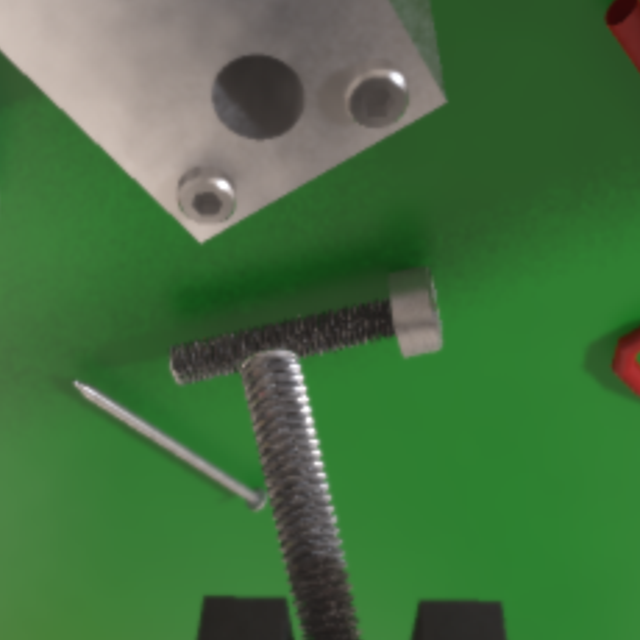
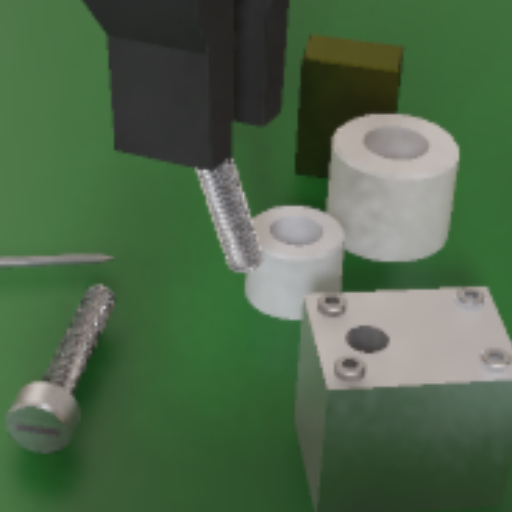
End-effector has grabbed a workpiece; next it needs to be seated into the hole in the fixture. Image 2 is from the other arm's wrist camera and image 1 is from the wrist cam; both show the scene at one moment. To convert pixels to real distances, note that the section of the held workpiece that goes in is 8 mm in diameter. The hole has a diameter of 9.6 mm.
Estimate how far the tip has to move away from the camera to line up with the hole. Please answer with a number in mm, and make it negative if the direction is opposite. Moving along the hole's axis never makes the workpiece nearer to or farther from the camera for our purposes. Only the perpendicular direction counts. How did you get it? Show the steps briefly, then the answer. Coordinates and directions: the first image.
The first image: tip at (268, 362), hole at (258, 99)
The second image: tip at (246, 262), hole at (367, 339)
Let g be the gap along the axis, d the offset away from the first image's camera, and s the offset to the right in the first image
s ≈ -0.4 mm
In the first image it looks 29.5 mm out along the axis: 0.61 g + 0.8 d = 29.5
In the second image it looks -28.0 mm across the axis (right is positive): -0.94 d - 0.33 s = -28.0
Solving: g = 9.1 mm, d = 29.9 mm
So: -29.9

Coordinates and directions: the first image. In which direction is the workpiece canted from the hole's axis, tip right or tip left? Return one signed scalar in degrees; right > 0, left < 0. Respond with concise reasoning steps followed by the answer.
Tip at (268, 362)
30 mm back along its center line: (319, 584)
If it were straight, that would be at (279, 571)
The difference has a component of 40.7 px right
At about 8.32 px/mm, that's 40.7 / 8.32 = 4.9 mm
Its tail end leans asin(4.9 / 30) = 9° that way, so its tip points left
So: -9

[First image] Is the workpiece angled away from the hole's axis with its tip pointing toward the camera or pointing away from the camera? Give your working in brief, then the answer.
If it were straight, the workpiece would be seen about 51° from end-on
It's seen about 65° from end-on
Its tail end leans 65 - 51 = 14° away from the camera, so its tip points toward the camera
So: toward
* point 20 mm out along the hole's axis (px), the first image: (266, 247)
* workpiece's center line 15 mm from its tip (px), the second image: (228, 207)
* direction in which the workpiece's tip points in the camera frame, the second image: [0.19, 0.76, 0.62]
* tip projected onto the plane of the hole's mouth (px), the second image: (244, 297)
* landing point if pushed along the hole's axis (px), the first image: (265, 304)
